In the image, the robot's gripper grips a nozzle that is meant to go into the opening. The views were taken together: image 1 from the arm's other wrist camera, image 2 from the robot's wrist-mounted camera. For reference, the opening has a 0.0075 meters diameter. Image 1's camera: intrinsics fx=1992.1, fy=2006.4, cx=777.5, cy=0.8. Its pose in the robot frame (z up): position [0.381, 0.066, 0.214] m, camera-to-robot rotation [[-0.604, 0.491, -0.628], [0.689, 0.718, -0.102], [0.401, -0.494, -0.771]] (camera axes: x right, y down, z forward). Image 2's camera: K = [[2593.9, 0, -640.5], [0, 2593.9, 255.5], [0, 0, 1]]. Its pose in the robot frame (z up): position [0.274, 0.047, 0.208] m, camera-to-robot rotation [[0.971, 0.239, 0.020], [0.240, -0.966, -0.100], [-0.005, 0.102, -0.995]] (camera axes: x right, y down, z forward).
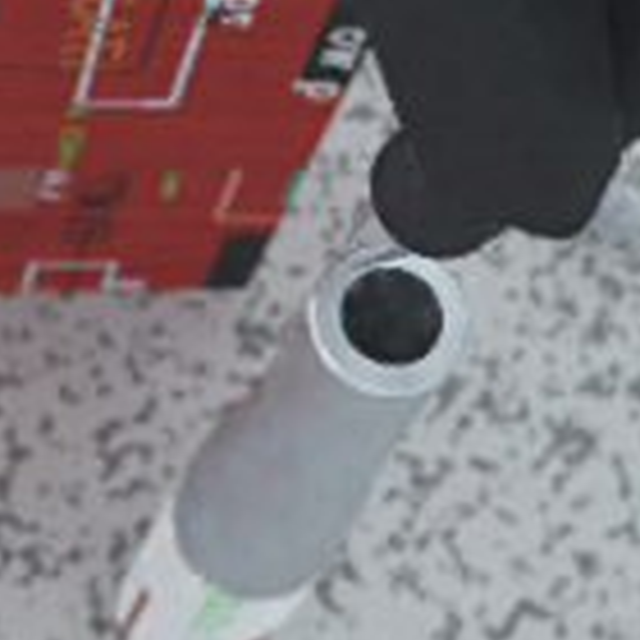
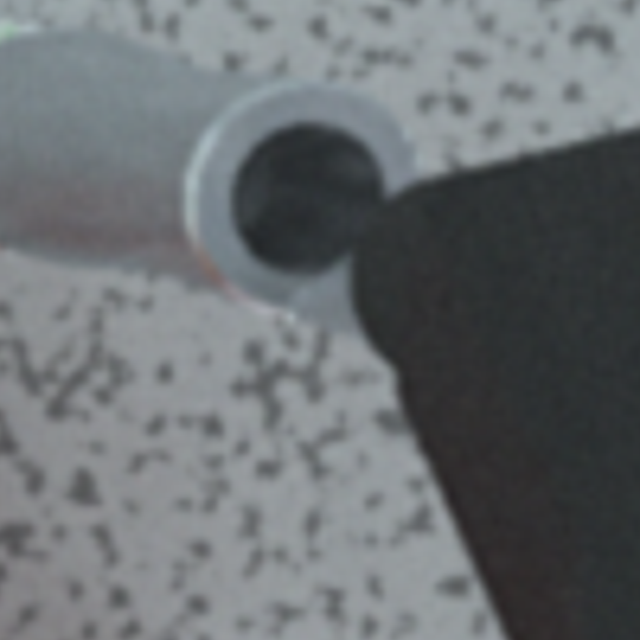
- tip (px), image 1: [340, 264]
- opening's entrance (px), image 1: [392, 315]
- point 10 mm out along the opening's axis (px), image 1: [429, 259]
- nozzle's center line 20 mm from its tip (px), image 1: [455, 176]
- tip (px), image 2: [302, 307]
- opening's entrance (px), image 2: [308, 199]
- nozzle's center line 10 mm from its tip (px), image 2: [388, 294]
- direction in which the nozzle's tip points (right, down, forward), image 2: [-0.01, 0.07, 1.00]
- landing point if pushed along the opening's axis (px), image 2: [295, 304]
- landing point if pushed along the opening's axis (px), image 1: [336, 270]

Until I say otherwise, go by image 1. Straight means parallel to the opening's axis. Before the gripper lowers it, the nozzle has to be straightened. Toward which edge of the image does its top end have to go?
Left

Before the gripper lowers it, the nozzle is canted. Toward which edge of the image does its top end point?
Right

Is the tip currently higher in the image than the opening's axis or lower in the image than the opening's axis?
higher

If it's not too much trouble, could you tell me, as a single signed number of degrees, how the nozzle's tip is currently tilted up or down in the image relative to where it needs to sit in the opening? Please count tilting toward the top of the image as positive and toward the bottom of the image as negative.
+6°

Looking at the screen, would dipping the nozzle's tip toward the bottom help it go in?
Yes

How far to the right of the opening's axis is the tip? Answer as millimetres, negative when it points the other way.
-4.3

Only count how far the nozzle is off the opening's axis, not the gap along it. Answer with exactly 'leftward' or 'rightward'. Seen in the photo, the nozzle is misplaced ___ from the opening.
leftward
